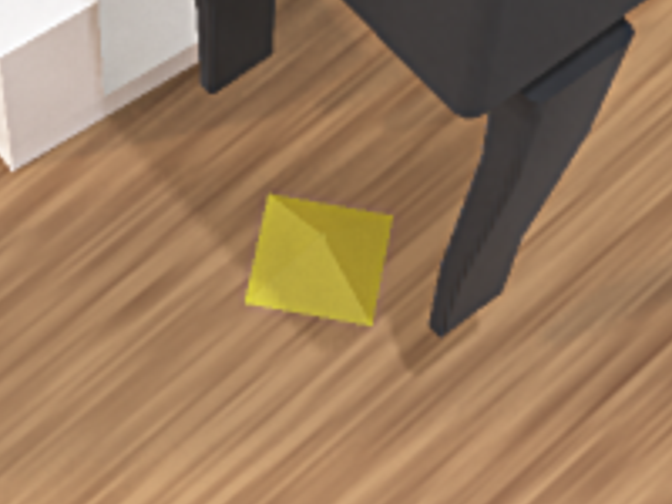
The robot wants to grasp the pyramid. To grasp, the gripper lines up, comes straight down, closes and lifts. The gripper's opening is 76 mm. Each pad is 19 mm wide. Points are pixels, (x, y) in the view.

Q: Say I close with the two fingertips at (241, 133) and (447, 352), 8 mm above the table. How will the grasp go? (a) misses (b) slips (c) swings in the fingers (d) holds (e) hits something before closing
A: b
